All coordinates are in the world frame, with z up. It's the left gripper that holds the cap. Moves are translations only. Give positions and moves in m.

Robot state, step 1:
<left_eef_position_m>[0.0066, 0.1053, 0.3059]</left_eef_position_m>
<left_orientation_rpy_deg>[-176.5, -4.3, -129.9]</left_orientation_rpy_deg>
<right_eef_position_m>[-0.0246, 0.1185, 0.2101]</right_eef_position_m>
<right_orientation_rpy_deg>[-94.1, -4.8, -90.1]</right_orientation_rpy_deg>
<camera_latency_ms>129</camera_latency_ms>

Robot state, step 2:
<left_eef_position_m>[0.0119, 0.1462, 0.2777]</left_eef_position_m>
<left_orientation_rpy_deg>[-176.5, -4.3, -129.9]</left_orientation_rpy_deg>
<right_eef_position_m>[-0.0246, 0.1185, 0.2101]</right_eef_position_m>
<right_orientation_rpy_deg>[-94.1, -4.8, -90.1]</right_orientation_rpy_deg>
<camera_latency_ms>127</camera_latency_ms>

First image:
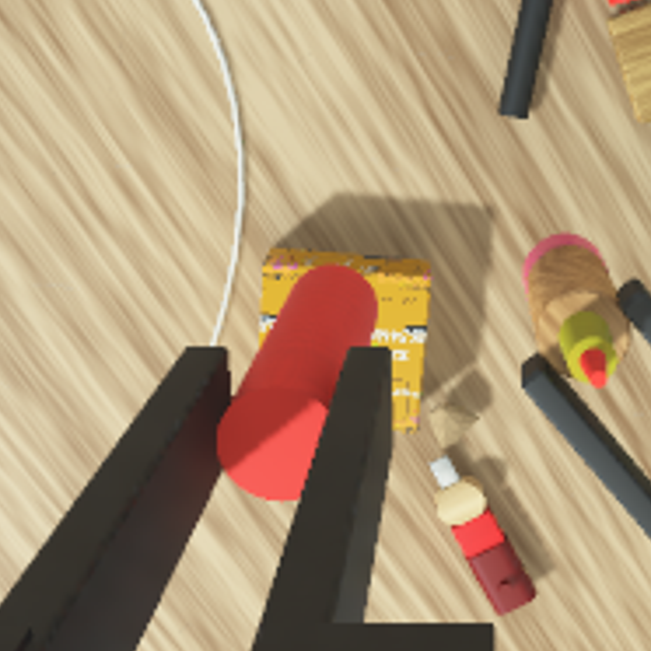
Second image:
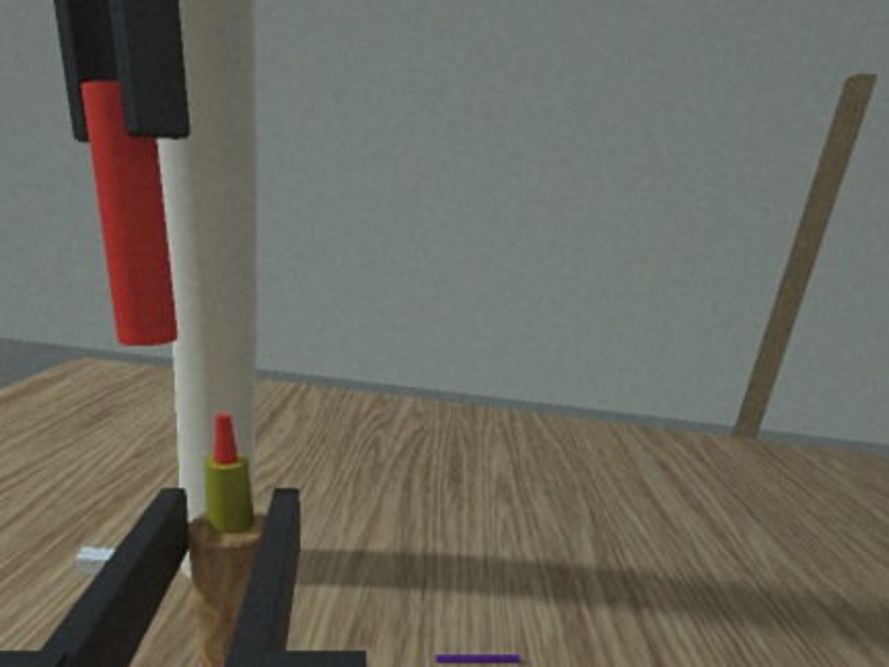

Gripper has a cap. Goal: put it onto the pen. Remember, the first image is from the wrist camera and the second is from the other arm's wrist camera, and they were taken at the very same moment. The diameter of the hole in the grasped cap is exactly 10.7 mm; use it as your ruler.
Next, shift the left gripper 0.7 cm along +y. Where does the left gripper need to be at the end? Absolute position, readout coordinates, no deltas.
[0.0119, 0.1532, 0.2777]
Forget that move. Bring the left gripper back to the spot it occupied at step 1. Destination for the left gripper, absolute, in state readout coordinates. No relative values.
[0.0066, 0.1053, 0.3059]
